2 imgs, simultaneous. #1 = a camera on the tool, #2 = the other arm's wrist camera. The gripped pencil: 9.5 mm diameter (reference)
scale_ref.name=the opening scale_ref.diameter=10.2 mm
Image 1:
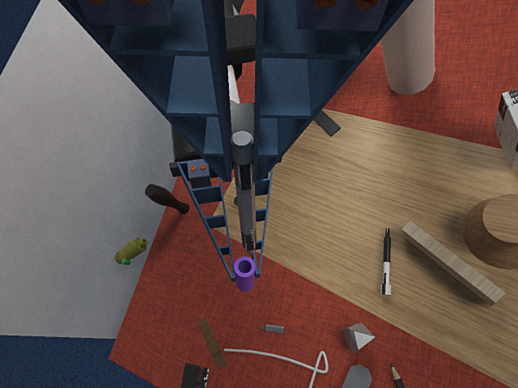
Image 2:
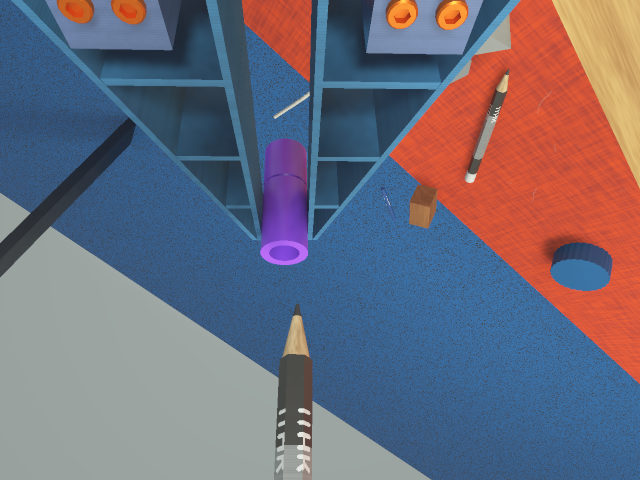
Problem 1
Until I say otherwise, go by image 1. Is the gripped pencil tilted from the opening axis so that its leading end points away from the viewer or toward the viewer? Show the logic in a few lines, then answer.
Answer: If it were straight, the gripped pencil would be seen about 19° from end-on
It's seen about 23° from end-on
Its back end leans 23 - 19 = 4° away from the viewer, so its leading end points toward the viewer
So: Toward

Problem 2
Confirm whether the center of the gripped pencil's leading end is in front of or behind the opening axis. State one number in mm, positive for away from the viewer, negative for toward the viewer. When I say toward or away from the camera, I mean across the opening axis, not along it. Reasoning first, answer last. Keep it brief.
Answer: Image 1: leading end at (250, 255), opening at (244, 266)
Image 2: leading end at (297, 304), opening at (284, 253)
Let g be the gap along the axis, d the offset away from image 1's camera, and s the offset to the right in image 1
s ≈ 4.0 mm
In image 1 it looks 7.9 mm out along the axis: 0.3 g + 0.95 d - 0.02 s = 7.9
In image 2 it looks 15.8 mm out along the axis: 0.86 g - 0.51 d + 0.06 s = 15.8
Solving: g = 19.4 mm, d = 2.3 mm
So: 2.3

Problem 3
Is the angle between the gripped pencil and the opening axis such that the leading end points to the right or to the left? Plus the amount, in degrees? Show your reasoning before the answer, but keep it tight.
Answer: Leading end at (250, 255)
50 mm back along its center line: (247, 222)
If it were straight, that would be at (250, 226)
The difference has a component of 2.9 px to the left
At about 1.72 px/mm, that's 2.9 / 1.72 = 1.7 mm
Its back end leans asin(1.7 / 50) = 2° that way, so its leading end points to the right
So: 2° right
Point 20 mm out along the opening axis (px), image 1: (244, 257)
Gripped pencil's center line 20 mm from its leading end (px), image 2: (295, 366)
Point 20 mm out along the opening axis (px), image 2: (283, 308)
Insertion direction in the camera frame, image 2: [-0.03, -0.86, 0.51]
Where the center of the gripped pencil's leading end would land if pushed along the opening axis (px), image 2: (297, 250)
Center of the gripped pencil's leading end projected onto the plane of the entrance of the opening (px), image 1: (250, 263)
